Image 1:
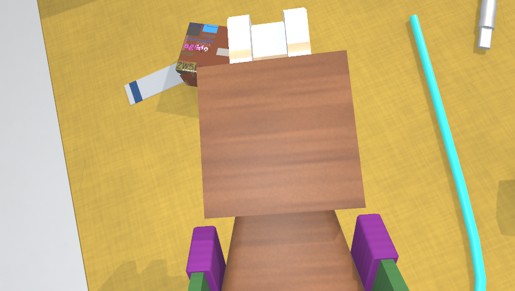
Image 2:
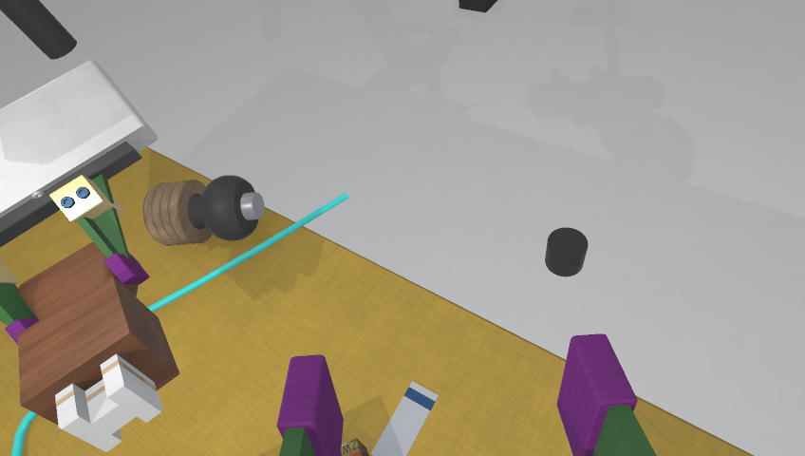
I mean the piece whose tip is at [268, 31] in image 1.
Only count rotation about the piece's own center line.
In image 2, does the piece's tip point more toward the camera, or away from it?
toward

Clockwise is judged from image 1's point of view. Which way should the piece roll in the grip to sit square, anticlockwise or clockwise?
clockwise

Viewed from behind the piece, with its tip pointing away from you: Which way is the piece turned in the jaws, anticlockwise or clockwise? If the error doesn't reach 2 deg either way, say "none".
anticlockwise

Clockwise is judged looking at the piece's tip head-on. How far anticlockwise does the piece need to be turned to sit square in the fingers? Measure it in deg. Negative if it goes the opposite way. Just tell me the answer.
3
